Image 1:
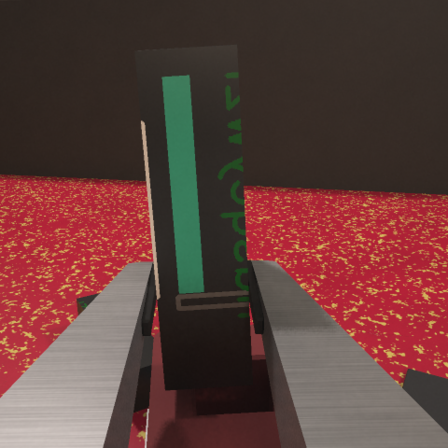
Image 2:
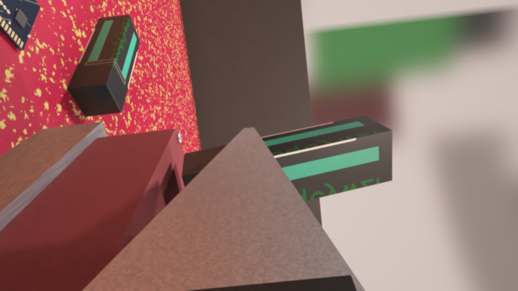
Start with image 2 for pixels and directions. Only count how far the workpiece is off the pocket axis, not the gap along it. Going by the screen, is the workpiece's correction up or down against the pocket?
The correction is down on the screen.
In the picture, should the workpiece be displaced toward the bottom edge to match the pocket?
Yes
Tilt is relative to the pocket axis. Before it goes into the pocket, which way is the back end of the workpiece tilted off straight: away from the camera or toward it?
The back end is tilted 4° away from the camera.
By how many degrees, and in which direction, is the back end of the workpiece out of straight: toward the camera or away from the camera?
4°, away from the camera
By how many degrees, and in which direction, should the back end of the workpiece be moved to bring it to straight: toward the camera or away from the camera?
4°, toward the camera
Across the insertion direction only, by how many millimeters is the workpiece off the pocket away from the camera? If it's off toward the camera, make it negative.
-7 mm
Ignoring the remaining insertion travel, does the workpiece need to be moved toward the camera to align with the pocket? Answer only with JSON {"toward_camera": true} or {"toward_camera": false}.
{"toward_camera": false}
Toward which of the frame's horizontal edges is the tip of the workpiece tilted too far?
Toward the bottom edge
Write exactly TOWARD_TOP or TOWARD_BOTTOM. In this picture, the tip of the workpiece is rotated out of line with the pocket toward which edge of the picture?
TOWARD_BOTTOM
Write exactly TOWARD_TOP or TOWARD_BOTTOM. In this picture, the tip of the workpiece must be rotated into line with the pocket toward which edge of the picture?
TOWARD_TOP
